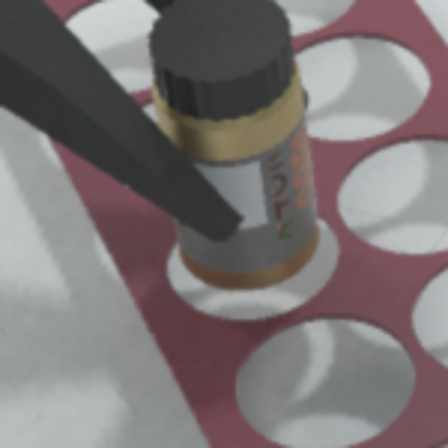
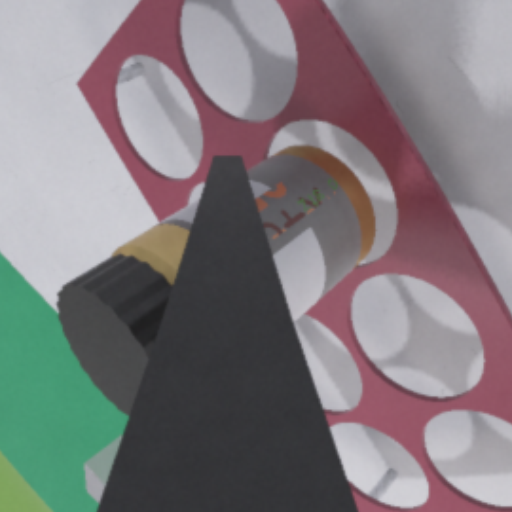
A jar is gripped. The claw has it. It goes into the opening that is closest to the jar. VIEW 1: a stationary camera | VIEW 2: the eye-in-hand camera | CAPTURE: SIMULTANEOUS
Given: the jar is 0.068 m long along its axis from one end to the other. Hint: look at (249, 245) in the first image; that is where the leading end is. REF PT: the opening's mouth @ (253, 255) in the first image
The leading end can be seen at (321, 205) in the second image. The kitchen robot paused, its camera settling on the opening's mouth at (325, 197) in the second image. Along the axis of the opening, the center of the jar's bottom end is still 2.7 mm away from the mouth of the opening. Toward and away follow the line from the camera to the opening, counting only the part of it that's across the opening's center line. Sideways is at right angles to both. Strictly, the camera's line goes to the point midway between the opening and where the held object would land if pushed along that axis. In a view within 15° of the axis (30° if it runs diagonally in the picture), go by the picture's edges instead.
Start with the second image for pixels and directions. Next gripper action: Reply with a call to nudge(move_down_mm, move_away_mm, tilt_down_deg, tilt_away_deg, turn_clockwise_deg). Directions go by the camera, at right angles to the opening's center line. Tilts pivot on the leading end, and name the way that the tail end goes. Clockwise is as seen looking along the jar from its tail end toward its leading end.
nudge(-1.0, 0.0, 0, 0, 0)
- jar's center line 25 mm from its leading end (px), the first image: (239, 170)
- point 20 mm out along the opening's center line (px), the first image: (244, 195)
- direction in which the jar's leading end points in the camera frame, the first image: [0.05, 0.78, 0.62]
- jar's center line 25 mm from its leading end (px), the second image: (256, 253)
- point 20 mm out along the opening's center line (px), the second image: (275, 234)
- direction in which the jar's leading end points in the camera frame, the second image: [0.67, -0.37, 0.64]
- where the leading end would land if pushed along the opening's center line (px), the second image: (327, 200)
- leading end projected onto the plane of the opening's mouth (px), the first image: (251, 253)
